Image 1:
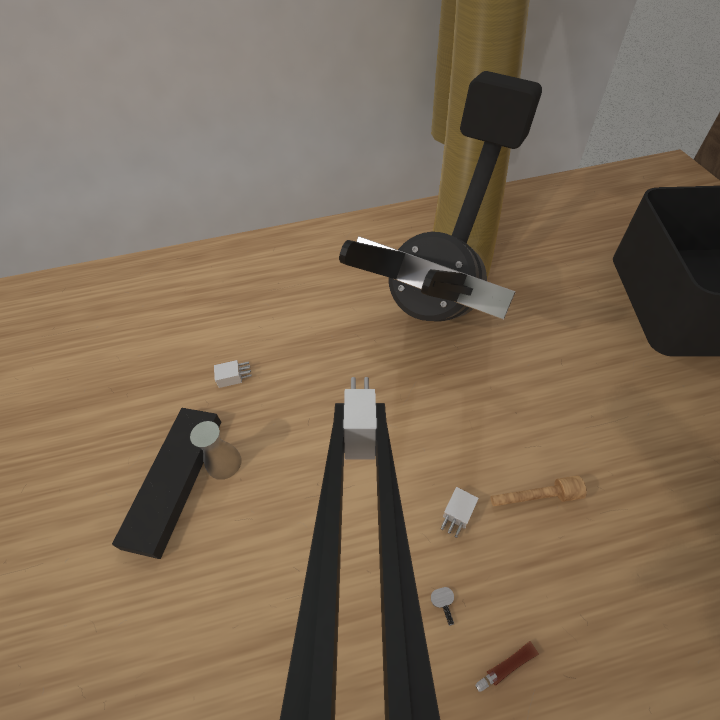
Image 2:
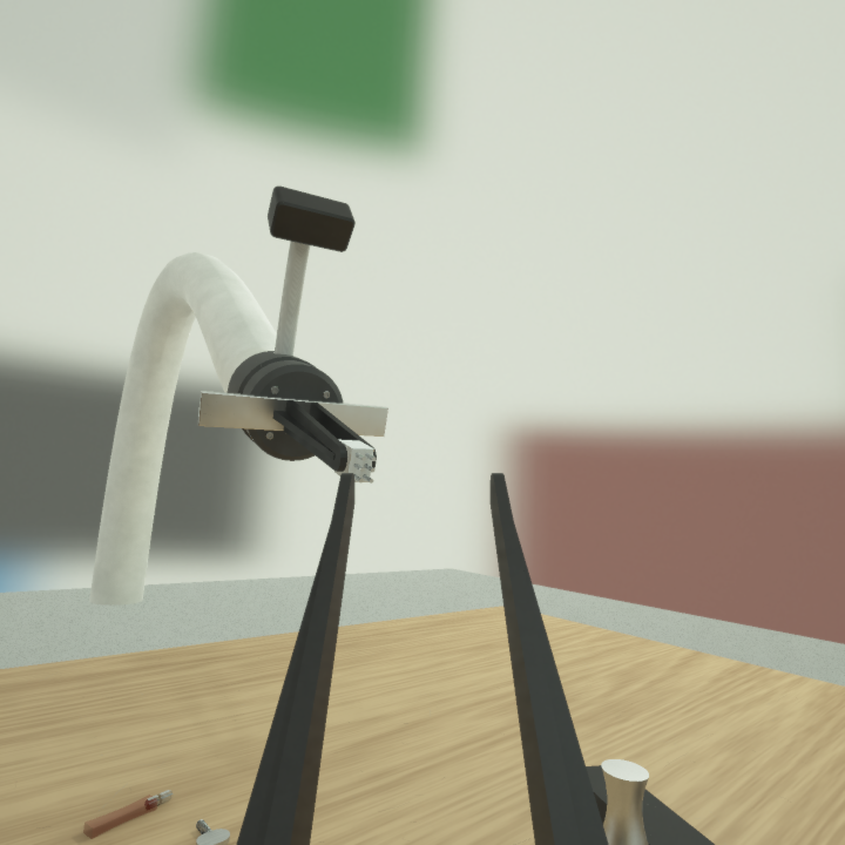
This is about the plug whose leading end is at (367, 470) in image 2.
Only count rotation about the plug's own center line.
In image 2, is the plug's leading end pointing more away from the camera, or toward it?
Toward
